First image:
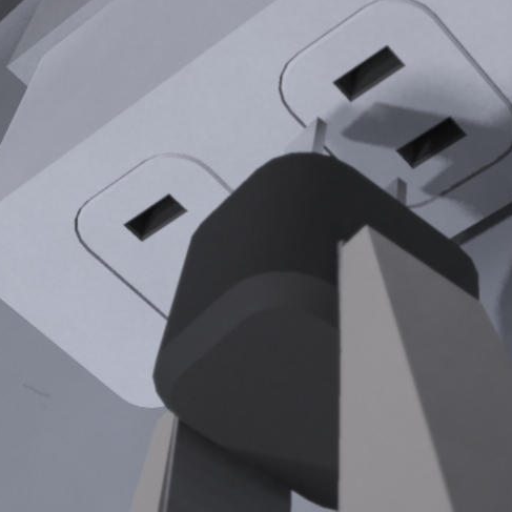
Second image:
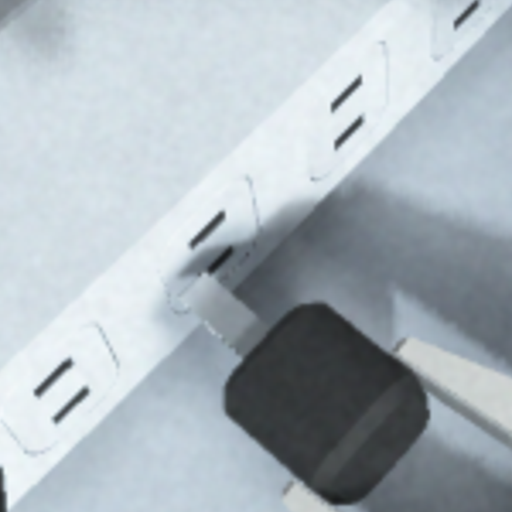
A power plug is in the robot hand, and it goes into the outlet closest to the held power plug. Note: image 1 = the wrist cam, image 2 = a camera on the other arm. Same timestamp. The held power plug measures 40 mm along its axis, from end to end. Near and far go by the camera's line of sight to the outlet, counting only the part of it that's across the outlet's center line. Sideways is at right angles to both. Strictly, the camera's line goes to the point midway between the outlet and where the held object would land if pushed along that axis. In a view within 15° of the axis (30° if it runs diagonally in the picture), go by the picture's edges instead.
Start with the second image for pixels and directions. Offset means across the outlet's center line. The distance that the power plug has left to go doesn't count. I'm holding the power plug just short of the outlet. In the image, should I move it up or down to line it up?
up

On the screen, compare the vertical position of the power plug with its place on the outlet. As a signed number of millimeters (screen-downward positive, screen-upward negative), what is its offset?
+8 mm

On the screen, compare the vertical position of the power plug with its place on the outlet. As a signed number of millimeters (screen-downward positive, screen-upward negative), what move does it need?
-8 mm

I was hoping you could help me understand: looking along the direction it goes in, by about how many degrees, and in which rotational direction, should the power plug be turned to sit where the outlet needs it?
11° clockwise

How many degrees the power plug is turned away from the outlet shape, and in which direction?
11° counterclockwise

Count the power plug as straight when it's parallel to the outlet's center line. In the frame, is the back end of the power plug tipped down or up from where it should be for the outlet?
down

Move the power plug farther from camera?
Yes

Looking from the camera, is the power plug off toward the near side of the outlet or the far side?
Near side

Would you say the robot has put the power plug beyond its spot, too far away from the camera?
No

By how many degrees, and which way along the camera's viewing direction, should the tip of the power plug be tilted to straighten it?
2° toward the camera

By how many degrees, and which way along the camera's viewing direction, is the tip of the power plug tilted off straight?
2° away from the camera

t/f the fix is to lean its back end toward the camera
false
